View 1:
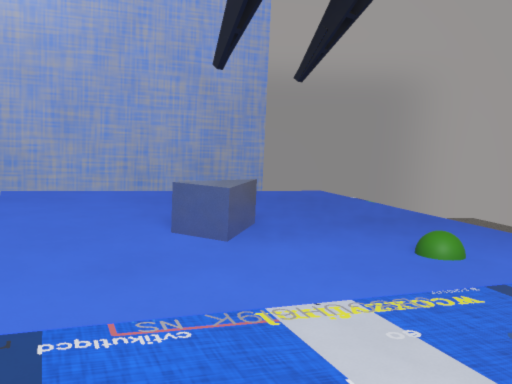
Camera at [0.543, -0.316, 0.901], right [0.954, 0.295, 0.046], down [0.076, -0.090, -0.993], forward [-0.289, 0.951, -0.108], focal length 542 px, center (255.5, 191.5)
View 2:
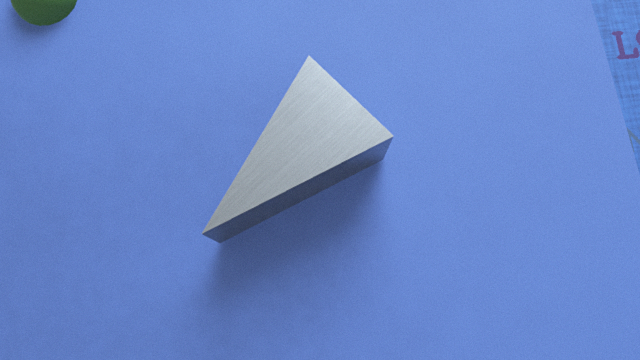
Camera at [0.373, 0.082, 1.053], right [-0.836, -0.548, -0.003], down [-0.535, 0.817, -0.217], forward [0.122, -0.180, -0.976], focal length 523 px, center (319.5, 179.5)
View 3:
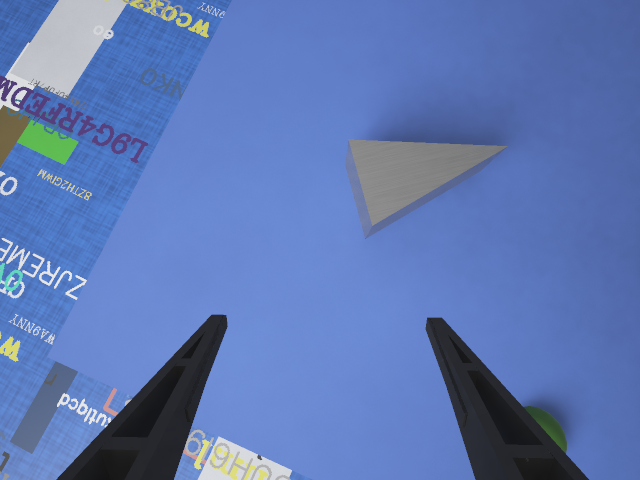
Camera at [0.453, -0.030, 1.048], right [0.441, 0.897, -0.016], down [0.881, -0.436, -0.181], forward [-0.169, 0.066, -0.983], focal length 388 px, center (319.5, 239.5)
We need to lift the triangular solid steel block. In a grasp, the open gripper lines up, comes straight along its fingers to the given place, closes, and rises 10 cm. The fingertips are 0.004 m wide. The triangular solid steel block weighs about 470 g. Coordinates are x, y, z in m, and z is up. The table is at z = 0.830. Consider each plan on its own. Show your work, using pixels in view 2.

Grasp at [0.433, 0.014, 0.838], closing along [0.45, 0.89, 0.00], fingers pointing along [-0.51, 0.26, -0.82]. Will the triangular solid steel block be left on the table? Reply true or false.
Open fingertips: [231, 117] and [347, 55]
Their height above the table: 0.008 m
Way in: clear.
Between the pads: nothing. They close 0.002 m to the side of it.
Answer: true

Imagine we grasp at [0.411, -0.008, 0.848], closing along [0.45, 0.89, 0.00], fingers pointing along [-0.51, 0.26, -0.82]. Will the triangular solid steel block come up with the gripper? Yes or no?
Open fingertips: [300, 94] and [419, 30]
Their height above the table: 0.018 m
Way in: a finger hits the triangular solid steel block at [298, 87].
Answer: No
